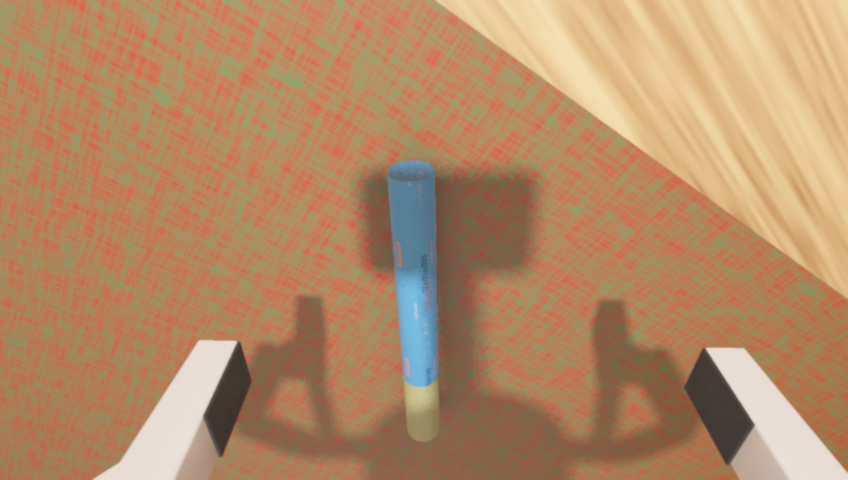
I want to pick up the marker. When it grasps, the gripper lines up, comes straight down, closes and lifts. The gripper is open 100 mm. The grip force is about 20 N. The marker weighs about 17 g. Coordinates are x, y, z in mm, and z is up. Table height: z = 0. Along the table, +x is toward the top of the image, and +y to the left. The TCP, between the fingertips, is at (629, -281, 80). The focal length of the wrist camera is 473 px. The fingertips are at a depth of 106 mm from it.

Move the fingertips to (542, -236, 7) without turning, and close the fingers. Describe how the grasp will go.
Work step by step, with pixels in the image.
Open fingertips: (238, 368) and (458, 371)
Their height above the table: 7 mm
Way in: clear.
The fingers overlap it by 9 mm from their tips.
Width at the pads: 18 mm
Once gripped, the pads press on it head-on.
Weight: about 17 g
Center of mass: (418, 324), 30 mm horizontally from the middle of where it's gripped
The pads can hold that.
Answer: It's held firmly, and lifts cleanly.
